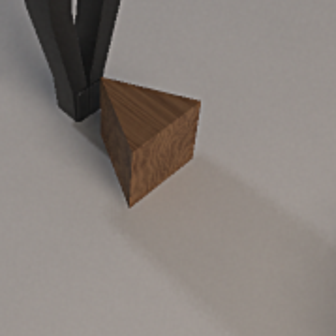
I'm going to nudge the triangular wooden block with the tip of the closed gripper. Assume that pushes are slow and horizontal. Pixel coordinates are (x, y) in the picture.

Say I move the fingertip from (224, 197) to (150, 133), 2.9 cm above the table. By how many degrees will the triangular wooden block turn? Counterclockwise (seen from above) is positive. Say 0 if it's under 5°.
0
